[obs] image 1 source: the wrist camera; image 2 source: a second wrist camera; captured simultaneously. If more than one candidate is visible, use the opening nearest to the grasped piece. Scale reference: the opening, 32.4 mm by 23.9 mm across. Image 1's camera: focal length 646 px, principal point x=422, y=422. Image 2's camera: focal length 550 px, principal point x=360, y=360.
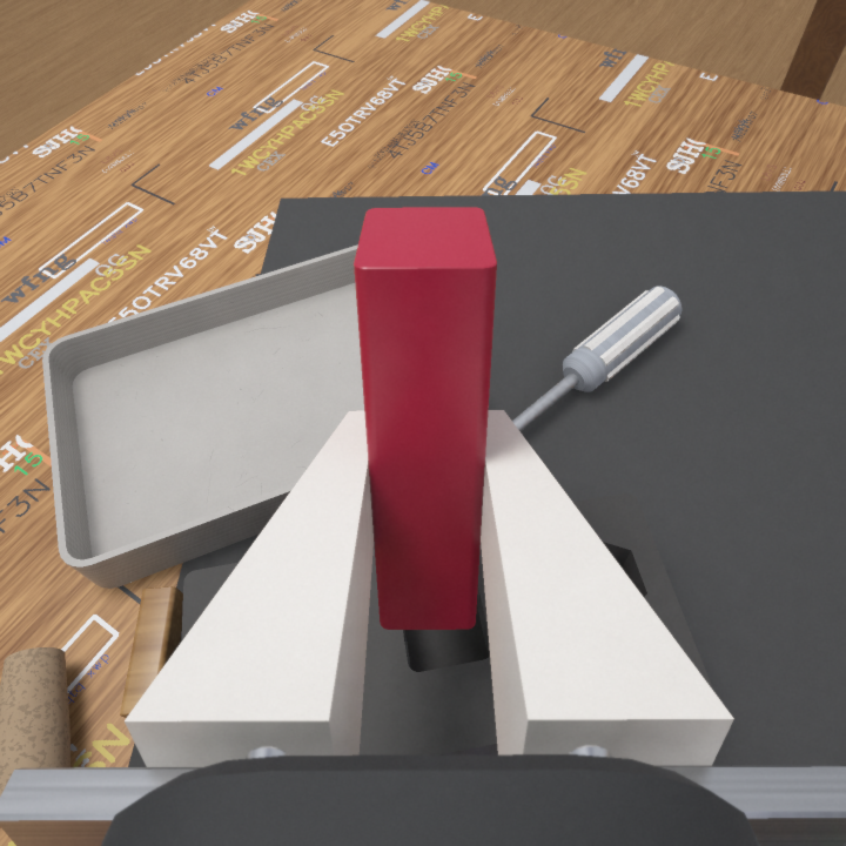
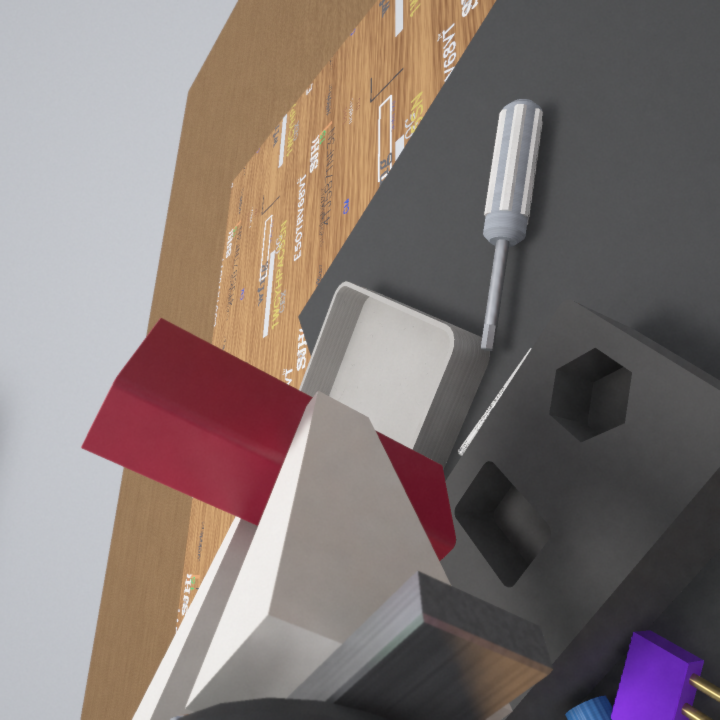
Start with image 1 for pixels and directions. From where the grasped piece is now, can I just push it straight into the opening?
No. Tilt the grasped piece's tail end 5° left and 21° toward the camera, pivoting on its leading end. Twist it 9° counterclockwise, as seen from its tail end. Shift the grasped piece 3 mm right and 1 mm away from the camera. Then push it straight in.
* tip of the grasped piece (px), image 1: x=427, y=578
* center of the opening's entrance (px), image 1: x=441, y=608
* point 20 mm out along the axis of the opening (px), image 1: x=438, y=585
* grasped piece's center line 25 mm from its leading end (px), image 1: x=426, y=504
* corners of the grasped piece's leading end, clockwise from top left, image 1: x=385, y=534, x=468, y=534, x=476, y=629, x=379, y=630
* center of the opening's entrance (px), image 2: x=498, y=521
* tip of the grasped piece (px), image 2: x=424, y=524
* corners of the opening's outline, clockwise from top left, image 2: x=488, y=457, x=554, y=531, x=508, y=592, x=451, y=512
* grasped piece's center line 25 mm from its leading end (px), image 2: x=348, y=487
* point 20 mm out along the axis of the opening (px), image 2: x=451, y=516
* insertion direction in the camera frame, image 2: [0.81, 0.22, 0.55]
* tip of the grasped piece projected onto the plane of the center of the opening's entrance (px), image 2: x=495, y=530
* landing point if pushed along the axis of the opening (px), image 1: x=432, y=613
